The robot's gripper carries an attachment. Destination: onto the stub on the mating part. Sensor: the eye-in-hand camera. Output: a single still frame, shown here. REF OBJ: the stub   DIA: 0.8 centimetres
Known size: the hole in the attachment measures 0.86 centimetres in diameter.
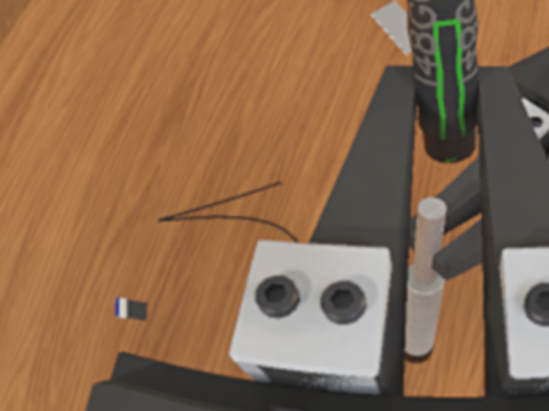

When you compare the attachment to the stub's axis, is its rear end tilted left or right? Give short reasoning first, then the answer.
Leading end at [450, 145]
30 mm back along its center line: [443, 35]
If it were straight, that would be at [464, 34]
The difference has a component of 20.7 px left
At about 5.1 px/mm, that's 20.7 / 5.1 = 4.1 mm
Its rear end leans asin(4.1 / 30) = 8° that way, so its leading end points right
Answer: Left

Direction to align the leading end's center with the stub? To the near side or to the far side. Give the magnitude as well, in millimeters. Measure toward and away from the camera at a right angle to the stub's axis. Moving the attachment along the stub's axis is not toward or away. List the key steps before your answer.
Leading end at [450, 145], stub at [432, 208]
Gap along the axis ≈ 31.4 mm
Pushed straight on, it lands at [439, 227]
Its miss has a component of 17.9 px to the near side
Scale that way ≈ 2.76 px/mm
Offset = 17.9 / 2.76 = 6.5 mm
Answer: Far side, 6.5 mm

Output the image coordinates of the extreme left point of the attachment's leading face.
[424, 144]

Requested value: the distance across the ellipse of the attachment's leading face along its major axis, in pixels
53 px

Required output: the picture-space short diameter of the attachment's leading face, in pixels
37 px

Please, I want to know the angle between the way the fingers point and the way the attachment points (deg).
92 degrees

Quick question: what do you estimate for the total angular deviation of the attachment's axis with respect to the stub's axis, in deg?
8 degrees
